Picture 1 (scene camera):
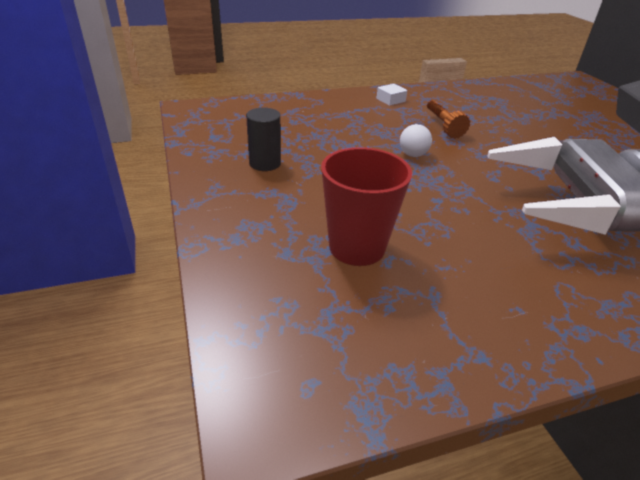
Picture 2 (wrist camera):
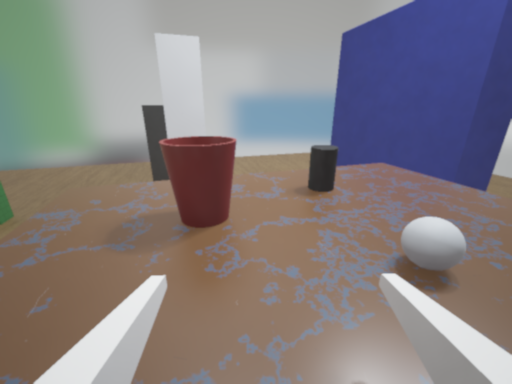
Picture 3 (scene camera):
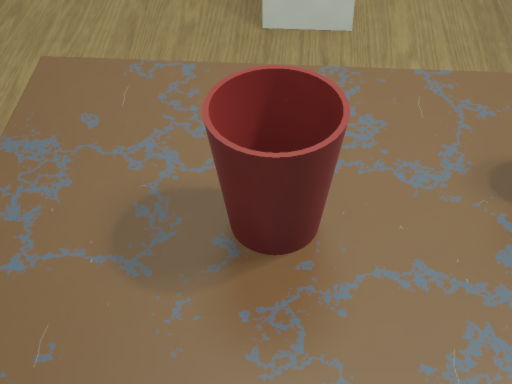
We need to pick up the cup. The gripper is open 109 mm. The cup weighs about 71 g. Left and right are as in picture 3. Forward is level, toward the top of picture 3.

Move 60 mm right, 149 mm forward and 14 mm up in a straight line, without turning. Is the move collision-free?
No.
